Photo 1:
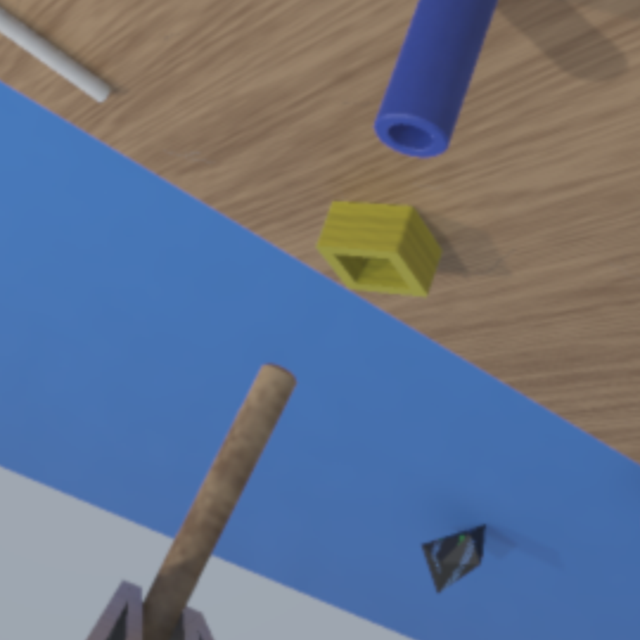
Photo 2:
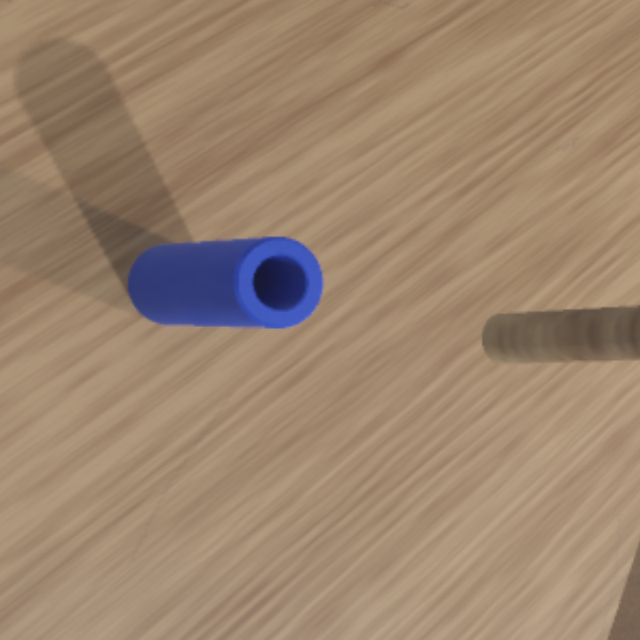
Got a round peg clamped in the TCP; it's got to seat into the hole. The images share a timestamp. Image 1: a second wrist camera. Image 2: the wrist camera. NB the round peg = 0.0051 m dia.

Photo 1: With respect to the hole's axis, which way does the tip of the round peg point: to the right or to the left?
right
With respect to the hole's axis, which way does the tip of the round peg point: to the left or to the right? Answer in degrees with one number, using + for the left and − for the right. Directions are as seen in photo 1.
-7
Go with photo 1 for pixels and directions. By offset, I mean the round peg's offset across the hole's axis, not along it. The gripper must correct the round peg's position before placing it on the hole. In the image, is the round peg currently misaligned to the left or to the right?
To the left
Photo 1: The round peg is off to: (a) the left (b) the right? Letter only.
a
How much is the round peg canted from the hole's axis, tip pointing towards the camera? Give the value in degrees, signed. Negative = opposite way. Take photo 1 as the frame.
6
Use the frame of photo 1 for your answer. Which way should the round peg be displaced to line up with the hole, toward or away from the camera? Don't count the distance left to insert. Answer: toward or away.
away
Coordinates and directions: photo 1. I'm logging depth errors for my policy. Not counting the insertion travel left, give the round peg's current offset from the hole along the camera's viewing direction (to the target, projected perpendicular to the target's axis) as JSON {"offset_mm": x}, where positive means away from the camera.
{"offset_mm": -3.9}
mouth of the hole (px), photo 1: (410, 137)
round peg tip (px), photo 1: (281, 370)
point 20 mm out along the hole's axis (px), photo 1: (367, 258)
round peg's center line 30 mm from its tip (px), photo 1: (178, 575)
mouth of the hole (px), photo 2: (280, 282)
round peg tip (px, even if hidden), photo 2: (497, 338)
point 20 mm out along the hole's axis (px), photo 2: (363, 280)
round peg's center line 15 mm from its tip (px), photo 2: (604, 334)
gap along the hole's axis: 40.8 mm
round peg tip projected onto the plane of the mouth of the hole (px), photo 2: (309, 332)
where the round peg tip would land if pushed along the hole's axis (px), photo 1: (375, 111)
